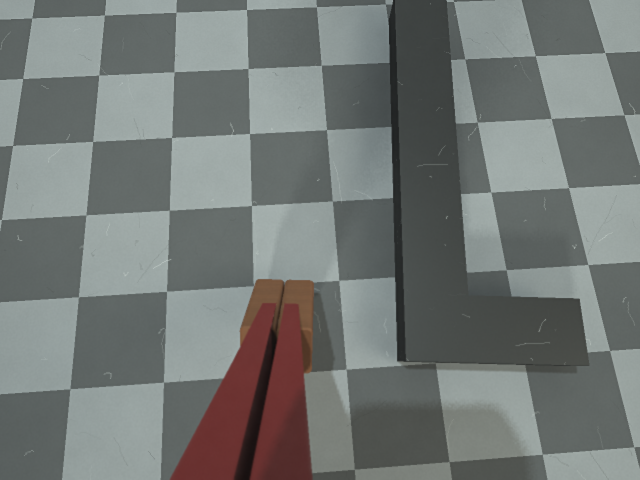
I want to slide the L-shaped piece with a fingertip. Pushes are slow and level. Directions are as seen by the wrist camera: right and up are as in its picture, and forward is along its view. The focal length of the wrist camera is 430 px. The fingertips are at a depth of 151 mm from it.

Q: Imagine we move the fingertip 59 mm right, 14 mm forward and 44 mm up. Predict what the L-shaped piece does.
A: It slides along with almost no turn.
